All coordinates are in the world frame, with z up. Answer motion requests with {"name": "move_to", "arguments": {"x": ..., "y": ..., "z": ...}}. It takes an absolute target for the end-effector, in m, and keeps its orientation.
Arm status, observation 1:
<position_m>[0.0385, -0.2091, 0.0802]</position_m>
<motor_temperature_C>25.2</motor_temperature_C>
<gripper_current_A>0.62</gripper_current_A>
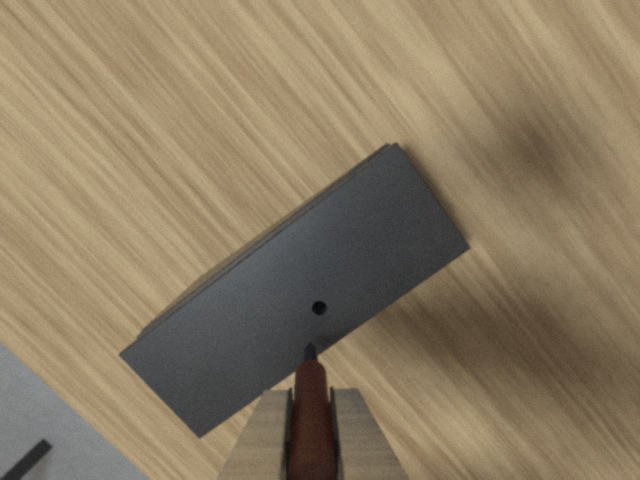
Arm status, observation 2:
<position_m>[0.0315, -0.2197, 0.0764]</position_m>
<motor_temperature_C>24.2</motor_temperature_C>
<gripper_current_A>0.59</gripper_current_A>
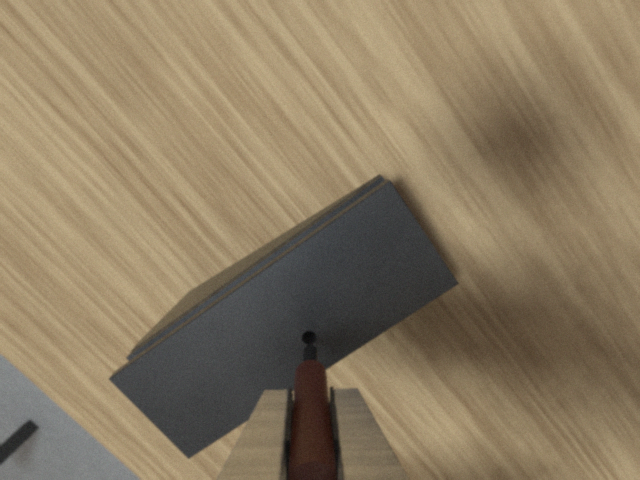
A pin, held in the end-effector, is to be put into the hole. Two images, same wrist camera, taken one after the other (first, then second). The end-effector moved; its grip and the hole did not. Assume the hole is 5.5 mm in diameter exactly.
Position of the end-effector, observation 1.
[0.0385, -0.2091, 0.0802]
